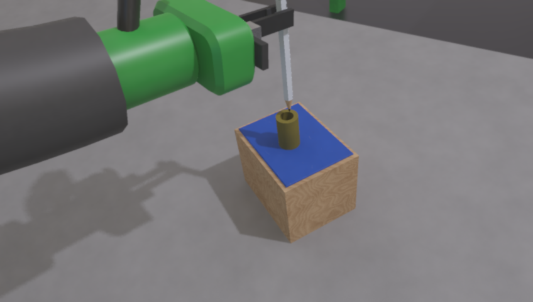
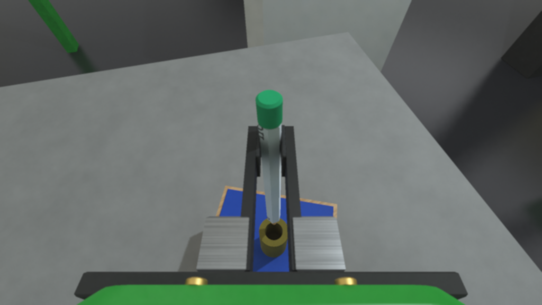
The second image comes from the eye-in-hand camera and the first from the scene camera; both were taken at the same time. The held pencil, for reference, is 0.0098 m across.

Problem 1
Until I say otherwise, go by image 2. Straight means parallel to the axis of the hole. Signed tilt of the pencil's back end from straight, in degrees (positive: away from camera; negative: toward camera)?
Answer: +2°

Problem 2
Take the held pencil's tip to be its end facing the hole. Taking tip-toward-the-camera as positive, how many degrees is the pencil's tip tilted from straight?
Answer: 2 degrees

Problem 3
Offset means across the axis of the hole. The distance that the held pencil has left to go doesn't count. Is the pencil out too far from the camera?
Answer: Yes
